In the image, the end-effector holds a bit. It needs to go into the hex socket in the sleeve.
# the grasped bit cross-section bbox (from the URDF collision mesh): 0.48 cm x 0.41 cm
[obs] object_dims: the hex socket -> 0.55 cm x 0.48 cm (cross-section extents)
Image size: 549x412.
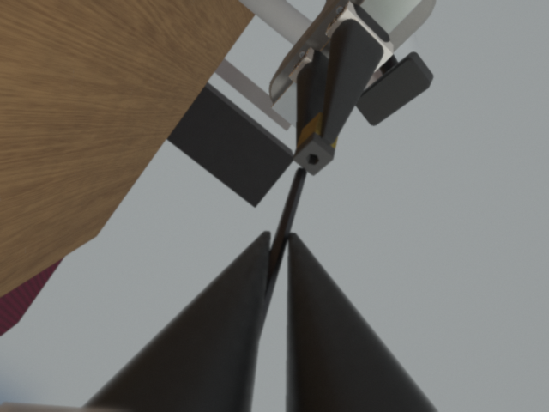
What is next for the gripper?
Turn the bit 11 deg clockwise, as seen from its back end. Shift the bit 2.8 mm to the right and 6.9 mm toward the viewer. Then slide it straight in.
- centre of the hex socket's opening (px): (312, 159)
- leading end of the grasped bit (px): (301, 171)
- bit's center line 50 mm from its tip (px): (272, 265)
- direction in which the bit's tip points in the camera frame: [0.23, -0.65, 0.73]
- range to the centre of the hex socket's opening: 14.6 cm

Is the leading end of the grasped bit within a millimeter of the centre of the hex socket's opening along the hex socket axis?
yes
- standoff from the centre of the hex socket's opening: 0.2 mm
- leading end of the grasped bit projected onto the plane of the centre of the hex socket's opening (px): (301, 171)
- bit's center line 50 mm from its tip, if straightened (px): (272, 265)
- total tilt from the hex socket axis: 0 deg
